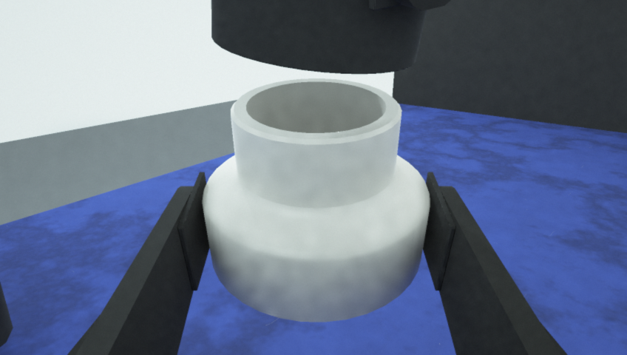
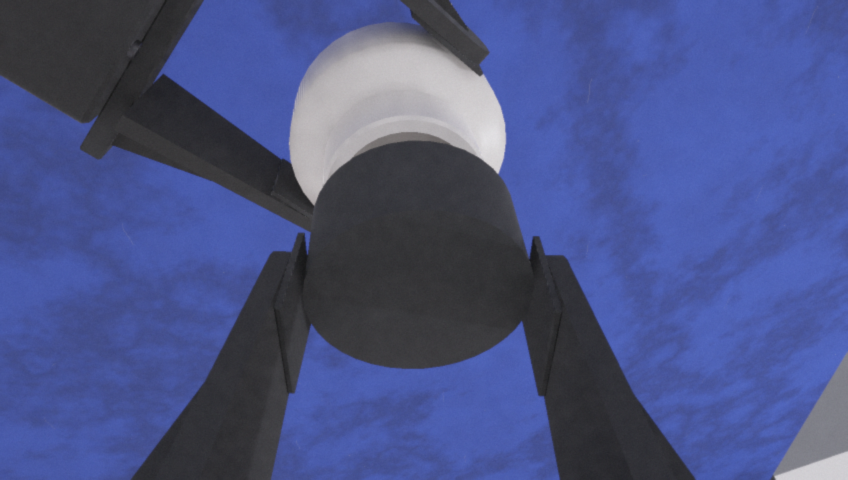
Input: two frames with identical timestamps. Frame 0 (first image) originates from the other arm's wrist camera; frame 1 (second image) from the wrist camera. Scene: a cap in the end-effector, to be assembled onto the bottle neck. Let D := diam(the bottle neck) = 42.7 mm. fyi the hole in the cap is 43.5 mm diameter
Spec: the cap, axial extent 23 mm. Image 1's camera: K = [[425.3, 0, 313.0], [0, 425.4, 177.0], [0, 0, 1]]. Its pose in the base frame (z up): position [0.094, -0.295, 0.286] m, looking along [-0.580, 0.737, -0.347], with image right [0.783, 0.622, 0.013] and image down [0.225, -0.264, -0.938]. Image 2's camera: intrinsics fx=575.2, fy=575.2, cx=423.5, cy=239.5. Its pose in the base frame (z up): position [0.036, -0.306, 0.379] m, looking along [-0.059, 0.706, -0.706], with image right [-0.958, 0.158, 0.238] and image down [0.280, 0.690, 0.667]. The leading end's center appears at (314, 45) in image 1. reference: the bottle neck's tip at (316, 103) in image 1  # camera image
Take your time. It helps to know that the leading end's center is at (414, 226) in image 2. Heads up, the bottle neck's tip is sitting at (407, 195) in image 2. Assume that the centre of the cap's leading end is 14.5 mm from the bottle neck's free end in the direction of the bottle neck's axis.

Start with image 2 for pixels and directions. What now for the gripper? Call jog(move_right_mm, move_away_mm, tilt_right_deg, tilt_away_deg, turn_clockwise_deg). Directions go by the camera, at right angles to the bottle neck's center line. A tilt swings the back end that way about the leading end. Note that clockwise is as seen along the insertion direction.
jog(-0.3, 0.1, 4, -6, 0)
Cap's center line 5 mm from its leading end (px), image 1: (317, 22)
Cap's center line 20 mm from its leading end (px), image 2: (418, 288)
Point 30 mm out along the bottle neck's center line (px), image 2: (419, 267)
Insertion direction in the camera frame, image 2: [-0.11, -0.58, 0.81]
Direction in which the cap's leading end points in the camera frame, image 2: [-0.06, -0.66, 0.75]
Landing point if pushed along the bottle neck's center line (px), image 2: (408, 194)
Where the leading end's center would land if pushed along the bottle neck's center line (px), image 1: (314, 103)
